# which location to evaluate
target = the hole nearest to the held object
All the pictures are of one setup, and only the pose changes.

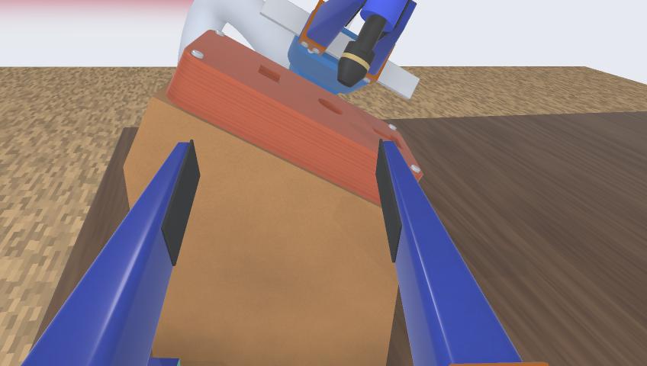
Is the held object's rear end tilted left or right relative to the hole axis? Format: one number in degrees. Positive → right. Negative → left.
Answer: -3

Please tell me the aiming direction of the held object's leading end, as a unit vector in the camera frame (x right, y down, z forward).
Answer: [-0.46, 0.89, -0.01]

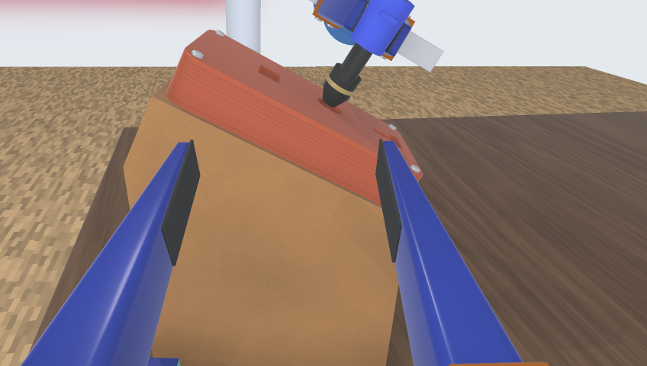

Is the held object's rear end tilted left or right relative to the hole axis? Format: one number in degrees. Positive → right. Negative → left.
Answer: +3

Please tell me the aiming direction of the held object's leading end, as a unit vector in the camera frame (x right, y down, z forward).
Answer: [-0.51, 0.72, 0.47]

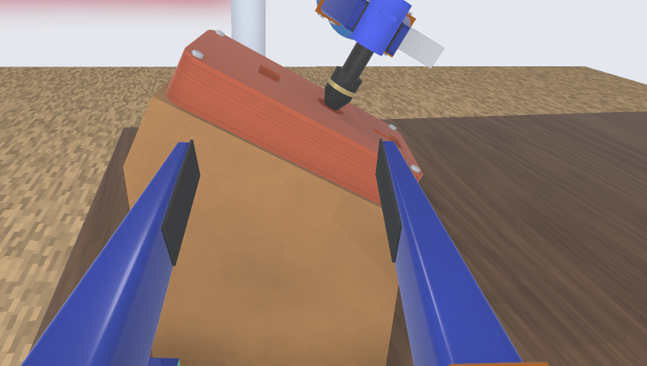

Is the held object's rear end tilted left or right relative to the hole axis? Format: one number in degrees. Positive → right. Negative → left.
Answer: 0

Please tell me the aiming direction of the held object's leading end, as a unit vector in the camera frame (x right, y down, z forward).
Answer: [-0.49, 0.79, 0.37]

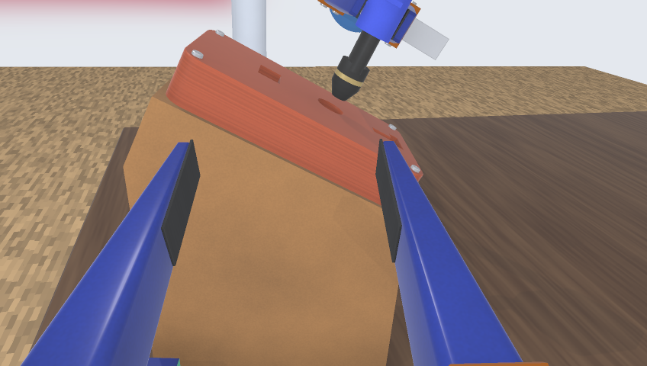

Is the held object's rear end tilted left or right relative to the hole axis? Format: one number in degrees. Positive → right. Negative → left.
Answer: -3

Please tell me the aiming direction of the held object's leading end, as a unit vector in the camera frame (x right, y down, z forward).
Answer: [-0.45, 0.80, 0.39]

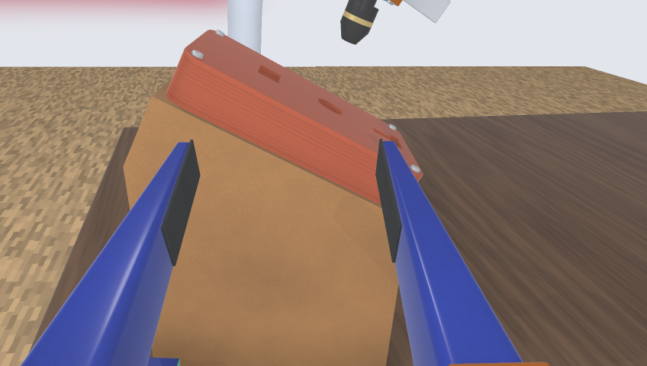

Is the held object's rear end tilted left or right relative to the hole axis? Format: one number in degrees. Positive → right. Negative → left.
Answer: -7

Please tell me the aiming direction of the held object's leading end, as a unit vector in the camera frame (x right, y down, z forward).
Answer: [-0.38, 0.83, 0.42]

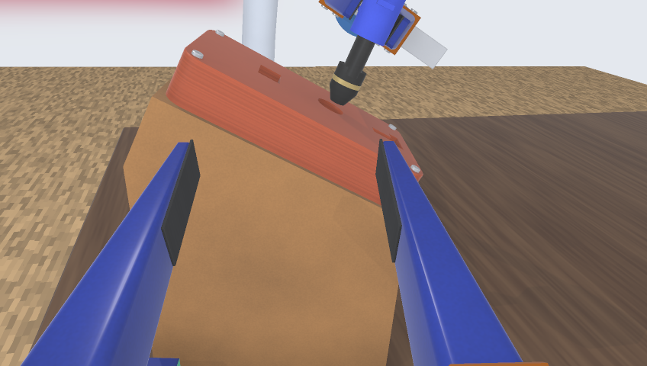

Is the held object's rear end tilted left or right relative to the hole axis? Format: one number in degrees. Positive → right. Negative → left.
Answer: -5

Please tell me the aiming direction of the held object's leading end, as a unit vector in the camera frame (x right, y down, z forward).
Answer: [-0.41, 0.84, 0.37]
